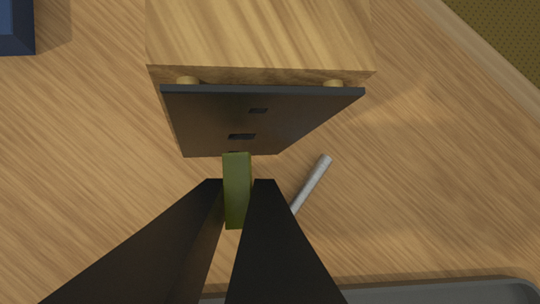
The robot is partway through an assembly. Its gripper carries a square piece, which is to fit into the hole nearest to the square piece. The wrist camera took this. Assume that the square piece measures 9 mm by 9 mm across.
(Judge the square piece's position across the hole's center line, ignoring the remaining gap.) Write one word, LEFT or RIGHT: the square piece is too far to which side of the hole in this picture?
LEFT
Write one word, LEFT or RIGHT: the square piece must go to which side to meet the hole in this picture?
RIGHT
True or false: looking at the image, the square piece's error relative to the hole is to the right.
False
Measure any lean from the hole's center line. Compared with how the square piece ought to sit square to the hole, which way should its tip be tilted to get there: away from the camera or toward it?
Away from the camera
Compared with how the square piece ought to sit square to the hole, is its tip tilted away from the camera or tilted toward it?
Toward it
